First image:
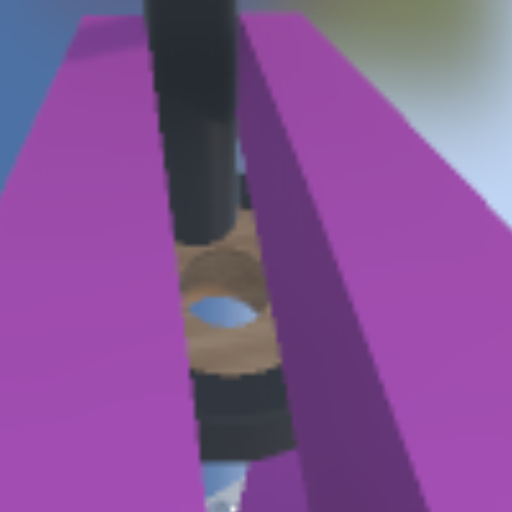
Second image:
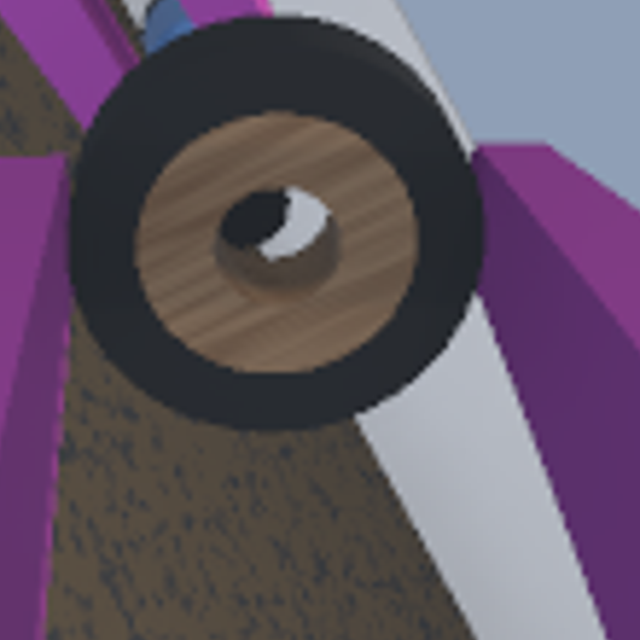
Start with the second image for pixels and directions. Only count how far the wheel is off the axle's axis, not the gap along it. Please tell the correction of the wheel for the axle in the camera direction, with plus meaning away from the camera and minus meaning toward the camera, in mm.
+3 mm
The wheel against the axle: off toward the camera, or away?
toward the camera
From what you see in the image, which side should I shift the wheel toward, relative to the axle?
The left
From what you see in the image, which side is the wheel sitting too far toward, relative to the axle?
The right
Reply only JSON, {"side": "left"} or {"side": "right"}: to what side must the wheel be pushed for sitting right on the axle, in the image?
{"side": "left"}
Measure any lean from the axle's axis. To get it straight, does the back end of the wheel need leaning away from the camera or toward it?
Toward the camera
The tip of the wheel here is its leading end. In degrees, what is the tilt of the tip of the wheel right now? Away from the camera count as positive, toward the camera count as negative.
-4°
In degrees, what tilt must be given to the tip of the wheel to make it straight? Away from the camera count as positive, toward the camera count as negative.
+4°
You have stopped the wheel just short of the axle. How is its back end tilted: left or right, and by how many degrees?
Left, 3°
